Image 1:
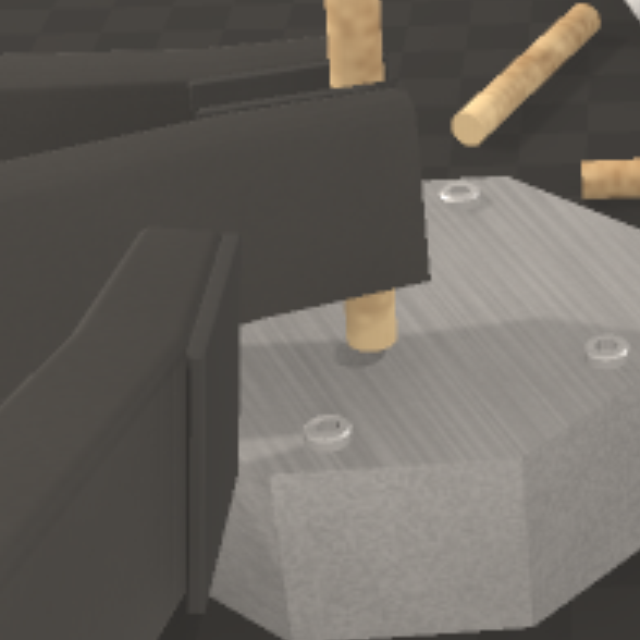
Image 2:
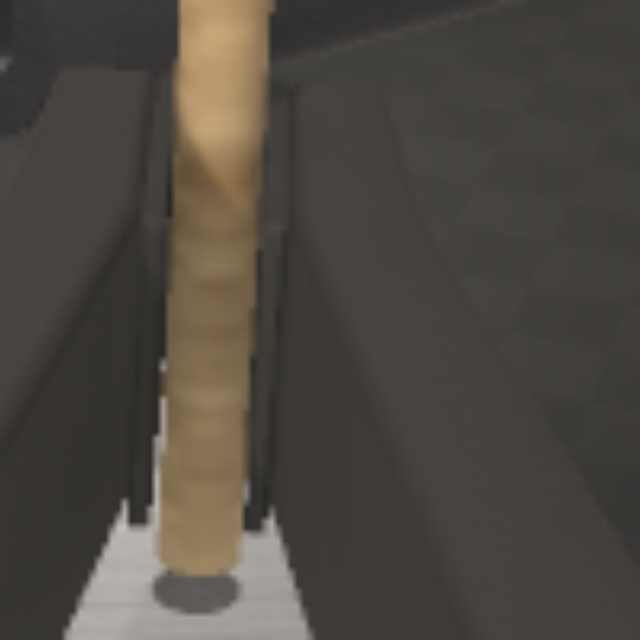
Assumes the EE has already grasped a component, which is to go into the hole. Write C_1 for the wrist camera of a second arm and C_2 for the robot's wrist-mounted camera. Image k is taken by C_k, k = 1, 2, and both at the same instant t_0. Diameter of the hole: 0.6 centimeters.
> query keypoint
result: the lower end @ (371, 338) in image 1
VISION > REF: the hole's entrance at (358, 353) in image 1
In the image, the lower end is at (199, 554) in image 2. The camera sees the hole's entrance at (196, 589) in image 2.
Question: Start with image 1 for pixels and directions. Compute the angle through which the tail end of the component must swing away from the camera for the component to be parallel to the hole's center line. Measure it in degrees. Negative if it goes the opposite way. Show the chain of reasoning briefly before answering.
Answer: Lower end at (371, 338)
30 mm back along its center line: (358, 99)
If it were straight, that would be at (346, 101)
The difference has a component of 1.9 px away from the camera
At about 4.07 px/mm, that's 1.9 / 4.07 = 0.5 mm
Its tail end leans asin(0.5 / 30) = 1° that way, so its lower end points toward the camera
=> -1
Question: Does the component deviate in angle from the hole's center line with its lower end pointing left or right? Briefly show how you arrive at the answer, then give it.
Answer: Lower end at (371, 338)
30 mm back along its center line: (358, 99)
If it were straight, that would be at (346, 101)
The difference has a component of 11.5 px right
At about 9.41 px/mm, that's 11.5 / 9.41 = 1.2 mm
Its tail end leans asin(1.2 / 30) = 2° that way, so its lower end points left
=> Left
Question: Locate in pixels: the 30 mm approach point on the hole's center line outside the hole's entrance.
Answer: (332, 118)
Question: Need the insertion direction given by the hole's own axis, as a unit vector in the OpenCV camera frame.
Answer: [0.01, 0.85, 0.53]
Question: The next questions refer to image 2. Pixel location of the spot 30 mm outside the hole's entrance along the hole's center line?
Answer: (219, 191)
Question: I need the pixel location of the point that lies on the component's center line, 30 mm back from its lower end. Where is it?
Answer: (218, 147)
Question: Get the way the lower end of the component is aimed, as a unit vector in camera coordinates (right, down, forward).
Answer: [-0.09, 0.92, 0.39]
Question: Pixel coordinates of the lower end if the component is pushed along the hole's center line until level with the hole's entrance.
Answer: (197, 575)
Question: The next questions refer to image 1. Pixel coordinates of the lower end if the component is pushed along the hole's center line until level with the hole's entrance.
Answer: (373, 351)
